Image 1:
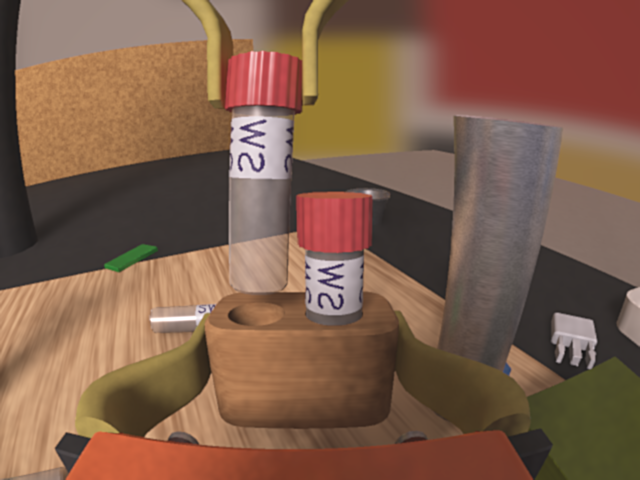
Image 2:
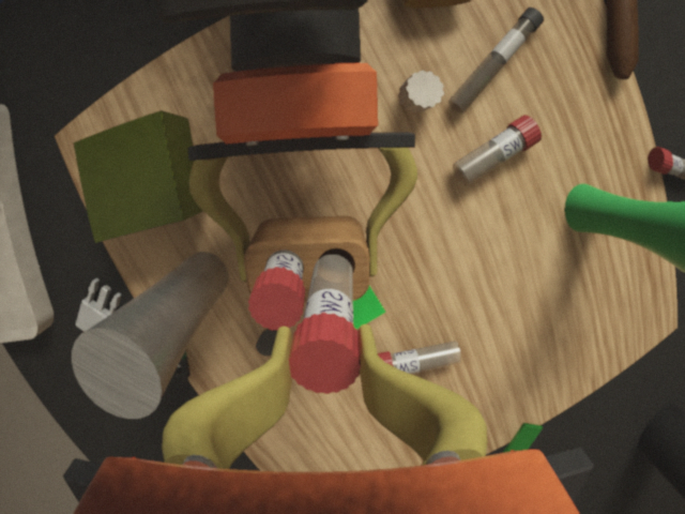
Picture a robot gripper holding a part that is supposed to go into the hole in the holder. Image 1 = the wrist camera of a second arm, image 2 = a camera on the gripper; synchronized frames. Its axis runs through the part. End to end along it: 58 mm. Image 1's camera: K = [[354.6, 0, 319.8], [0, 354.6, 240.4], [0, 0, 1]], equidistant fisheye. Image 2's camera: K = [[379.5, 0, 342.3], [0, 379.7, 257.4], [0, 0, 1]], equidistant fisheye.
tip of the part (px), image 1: (258, 285)
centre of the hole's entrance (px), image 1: (256, 313)
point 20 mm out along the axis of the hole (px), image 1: (251, 243)
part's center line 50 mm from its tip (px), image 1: (264, 93)
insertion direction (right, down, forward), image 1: [0.01, 0.98, 0.21]
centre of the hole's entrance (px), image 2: (336, 265)
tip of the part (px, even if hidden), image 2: (332, 271)
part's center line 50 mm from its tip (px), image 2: (325, 349)
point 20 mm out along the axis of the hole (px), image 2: (337, 288)
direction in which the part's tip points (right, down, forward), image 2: [0.02, -0.41, 0.91]
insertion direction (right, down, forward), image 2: [-0.04, -0.40, 0.91]
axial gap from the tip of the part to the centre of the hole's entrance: 9 mm
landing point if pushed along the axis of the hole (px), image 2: (332, 262)
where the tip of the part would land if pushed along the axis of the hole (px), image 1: (260, 315)
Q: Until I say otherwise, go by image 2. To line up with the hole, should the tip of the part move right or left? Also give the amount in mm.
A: right, 1 mm
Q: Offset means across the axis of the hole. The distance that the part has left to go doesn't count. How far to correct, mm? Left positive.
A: -1 mm
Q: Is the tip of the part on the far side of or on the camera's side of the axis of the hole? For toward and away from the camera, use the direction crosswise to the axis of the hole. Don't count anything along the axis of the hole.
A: camera's side
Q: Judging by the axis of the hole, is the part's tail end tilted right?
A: no
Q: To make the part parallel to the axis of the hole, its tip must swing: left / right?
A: left
